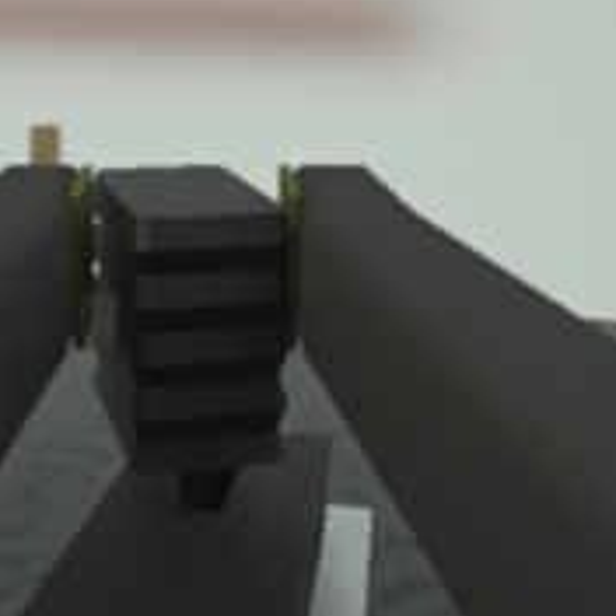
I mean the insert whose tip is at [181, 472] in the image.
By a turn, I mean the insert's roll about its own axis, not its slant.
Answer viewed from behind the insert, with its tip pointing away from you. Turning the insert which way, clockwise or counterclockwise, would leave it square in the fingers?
clockwise
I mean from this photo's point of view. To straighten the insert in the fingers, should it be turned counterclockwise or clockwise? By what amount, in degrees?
14° clockwise
